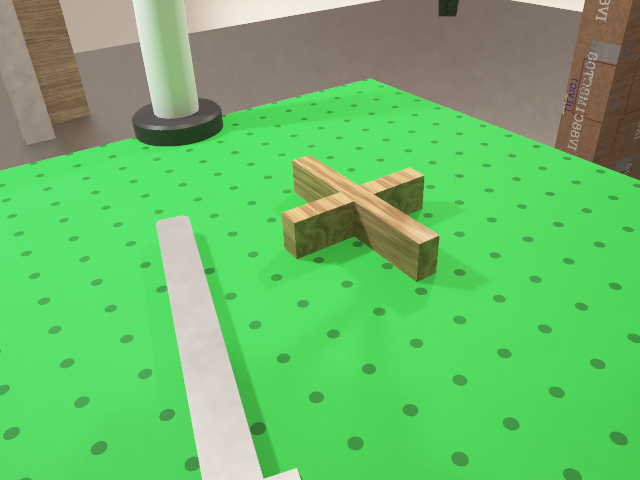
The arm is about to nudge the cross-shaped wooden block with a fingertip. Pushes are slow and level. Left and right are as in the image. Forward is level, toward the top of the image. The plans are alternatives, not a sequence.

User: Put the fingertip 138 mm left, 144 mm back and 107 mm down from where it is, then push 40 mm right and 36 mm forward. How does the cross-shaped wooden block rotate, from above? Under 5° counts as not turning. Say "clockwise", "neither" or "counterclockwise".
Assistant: neither

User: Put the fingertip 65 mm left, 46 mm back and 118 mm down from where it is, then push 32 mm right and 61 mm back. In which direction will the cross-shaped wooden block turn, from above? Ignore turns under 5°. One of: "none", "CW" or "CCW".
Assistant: CW

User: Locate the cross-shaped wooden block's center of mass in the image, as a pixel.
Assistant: (356, 210)

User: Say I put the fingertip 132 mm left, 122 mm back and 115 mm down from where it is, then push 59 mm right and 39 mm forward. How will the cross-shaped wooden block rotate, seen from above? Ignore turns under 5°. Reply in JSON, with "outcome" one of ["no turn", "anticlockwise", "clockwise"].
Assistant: {"outcome": "no turn"}

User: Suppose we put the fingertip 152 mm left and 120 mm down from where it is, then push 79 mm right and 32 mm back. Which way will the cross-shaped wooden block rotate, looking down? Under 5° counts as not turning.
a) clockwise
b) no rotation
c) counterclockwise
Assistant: a

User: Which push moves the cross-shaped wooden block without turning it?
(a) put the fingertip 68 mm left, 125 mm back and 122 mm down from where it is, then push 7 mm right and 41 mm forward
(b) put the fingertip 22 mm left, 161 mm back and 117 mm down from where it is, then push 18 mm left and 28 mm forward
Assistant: (b)

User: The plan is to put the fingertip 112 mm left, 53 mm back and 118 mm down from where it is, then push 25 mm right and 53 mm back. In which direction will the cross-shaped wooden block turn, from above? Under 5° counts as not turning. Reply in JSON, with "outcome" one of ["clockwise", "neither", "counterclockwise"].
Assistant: {"outcome": "counterclockwise"}

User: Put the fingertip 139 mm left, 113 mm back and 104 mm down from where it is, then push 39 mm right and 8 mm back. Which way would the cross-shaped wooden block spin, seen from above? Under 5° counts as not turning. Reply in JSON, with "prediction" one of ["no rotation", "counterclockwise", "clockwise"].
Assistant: {"prediction": "counterclockwise"}

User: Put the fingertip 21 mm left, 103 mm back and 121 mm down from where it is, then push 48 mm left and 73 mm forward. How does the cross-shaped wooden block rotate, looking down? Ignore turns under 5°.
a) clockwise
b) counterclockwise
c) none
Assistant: b

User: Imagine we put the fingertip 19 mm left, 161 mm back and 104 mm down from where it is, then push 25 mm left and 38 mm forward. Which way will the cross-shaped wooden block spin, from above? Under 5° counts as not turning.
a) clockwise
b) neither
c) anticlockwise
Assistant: b

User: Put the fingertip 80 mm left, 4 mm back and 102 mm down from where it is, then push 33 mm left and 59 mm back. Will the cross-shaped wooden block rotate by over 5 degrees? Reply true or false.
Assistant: true

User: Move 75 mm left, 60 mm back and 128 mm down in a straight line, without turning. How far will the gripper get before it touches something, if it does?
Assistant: About 147 mm
